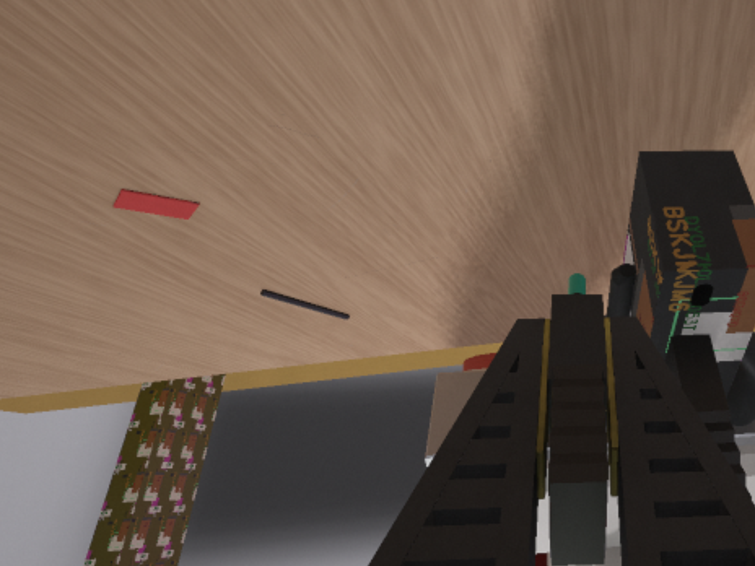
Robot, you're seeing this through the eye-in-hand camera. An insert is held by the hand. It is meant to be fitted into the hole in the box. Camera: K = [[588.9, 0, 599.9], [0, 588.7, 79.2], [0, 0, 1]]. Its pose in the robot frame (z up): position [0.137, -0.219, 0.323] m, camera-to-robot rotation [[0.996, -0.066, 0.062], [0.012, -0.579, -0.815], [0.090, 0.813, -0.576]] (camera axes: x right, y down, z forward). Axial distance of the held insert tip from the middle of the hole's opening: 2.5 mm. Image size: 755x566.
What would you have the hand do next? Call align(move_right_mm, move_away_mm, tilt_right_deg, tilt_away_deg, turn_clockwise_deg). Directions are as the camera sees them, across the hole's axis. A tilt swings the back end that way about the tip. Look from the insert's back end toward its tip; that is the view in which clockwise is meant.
align(21.6, 12.4, 1, 16, 2)
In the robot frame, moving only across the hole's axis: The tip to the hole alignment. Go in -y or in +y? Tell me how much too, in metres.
0.0092 m -y
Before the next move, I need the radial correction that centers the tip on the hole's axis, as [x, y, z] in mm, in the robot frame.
[23.0, -9.2, 3.0]
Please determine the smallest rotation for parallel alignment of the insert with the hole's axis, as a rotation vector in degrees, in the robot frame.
[15, 2, -1]
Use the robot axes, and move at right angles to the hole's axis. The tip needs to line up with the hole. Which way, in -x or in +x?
+x
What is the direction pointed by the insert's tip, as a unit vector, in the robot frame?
[0.04, -0.55, -0.83]
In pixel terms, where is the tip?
(577, 287)
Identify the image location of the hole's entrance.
(701, 295)
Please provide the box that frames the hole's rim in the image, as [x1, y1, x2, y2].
[690, 284, 713, 306]
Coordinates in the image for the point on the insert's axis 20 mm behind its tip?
(577, 387)
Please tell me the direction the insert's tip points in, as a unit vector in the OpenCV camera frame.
[-0.04, -0.36, 0.93]
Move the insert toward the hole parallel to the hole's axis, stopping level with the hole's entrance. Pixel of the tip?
(576, 275)
